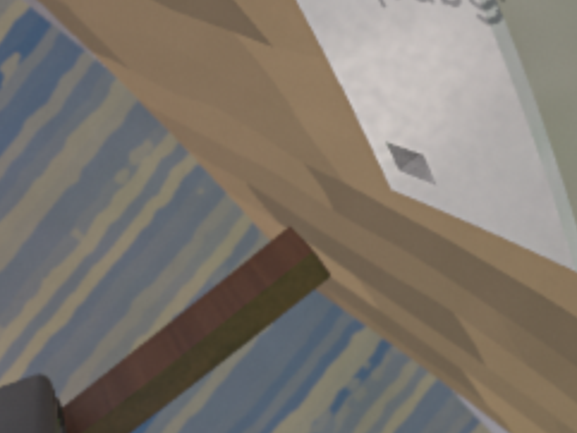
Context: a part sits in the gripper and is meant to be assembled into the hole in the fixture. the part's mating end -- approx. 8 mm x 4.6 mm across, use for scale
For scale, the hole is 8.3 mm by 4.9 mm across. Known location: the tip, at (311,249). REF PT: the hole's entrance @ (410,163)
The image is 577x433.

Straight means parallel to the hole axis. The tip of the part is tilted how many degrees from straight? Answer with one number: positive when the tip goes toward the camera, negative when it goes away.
+13°
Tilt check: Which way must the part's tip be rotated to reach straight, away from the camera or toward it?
The tip must be rotated 13° away from the camera.
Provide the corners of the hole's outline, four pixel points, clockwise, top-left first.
(385,141), (423,154), (437,185), (398,170)
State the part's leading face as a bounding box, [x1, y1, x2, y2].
[290, 225, 332, 275]
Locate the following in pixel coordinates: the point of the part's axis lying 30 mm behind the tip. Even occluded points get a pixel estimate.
(127,395)
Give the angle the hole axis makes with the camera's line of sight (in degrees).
66°
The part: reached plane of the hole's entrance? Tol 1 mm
No
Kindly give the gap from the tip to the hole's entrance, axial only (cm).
1.9 cm
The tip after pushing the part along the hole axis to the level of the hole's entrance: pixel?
(415,164)
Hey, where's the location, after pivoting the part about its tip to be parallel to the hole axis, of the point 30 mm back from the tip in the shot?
(124,397)
